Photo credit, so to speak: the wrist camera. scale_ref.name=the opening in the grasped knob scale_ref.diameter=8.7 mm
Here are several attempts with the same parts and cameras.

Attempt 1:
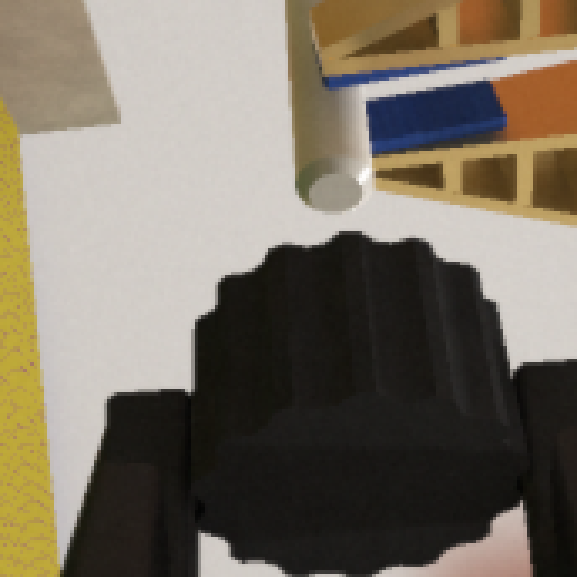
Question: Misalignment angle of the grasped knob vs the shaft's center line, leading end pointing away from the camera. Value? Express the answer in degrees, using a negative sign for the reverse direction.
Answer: 0
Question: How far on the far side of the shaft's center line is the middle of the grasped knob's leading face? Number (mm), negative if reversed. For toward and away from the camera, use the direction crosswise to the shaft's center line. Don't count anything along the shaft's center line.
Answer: 1.4
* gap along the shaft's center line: 18.8 mm

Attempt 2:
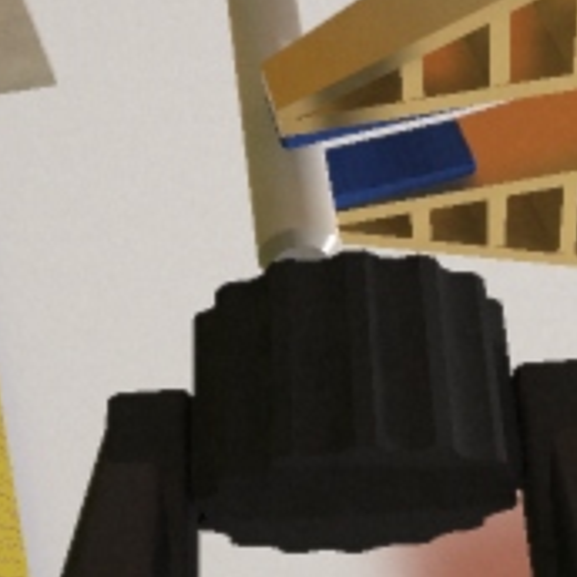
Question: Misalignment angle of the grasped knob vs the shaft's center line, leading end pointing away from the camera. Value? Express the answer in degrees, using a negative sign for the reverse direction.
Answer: -10
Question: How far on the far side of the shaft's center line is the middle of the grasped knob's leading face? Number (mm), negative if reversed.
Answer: 0.1
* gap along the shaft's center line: 8.5 mm

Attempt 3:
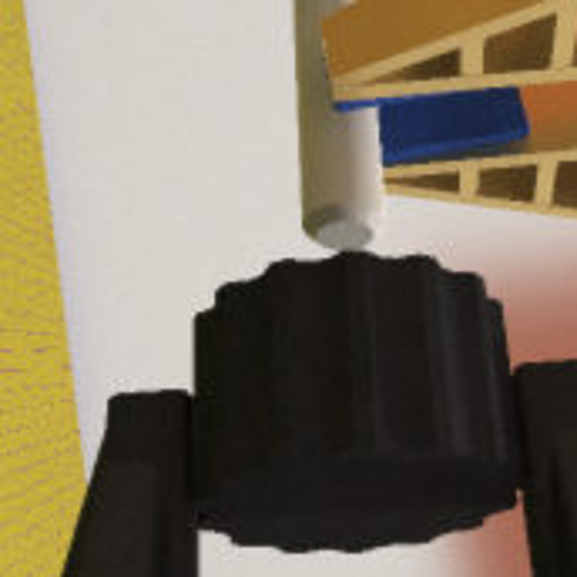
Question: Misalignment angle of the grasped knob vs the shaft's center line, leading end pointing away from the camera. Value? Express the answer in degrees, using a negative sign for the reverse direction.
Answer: 0
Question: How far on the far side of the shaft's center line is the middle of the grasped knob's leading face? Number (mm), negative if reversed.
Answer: 0.0
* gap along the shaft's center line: 10.1 mm

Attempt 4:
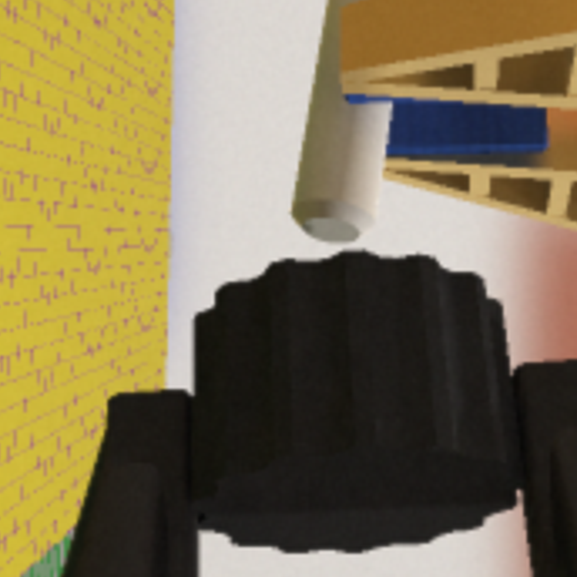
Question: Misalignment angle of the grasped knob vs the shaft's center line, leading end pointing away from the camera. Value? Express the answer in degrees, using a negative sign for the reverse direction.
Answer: 7
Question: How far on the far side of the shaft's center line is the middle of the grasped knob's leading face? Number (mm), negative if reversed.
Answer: 0.3
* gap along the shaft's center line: 9.6 mm

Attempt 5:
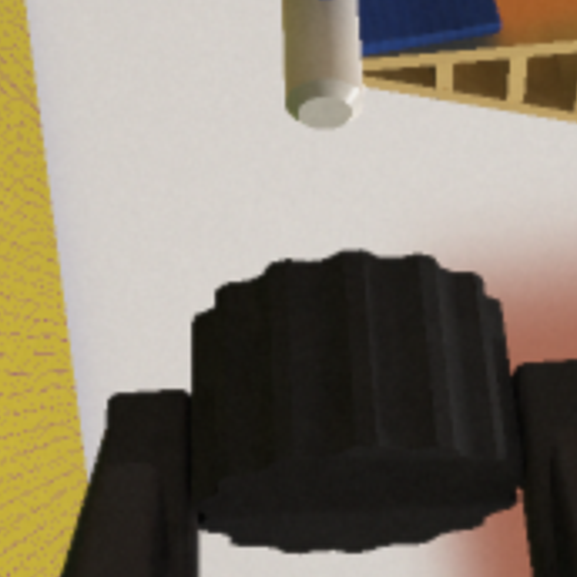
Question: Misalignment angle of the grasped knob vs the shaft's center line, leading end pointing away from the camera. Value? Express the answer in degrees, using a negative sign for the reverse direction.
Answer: 0
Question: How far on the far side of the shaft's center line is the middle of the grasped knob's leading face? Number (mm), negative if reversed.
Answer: -0.7
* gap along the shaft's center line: 25.9 mm
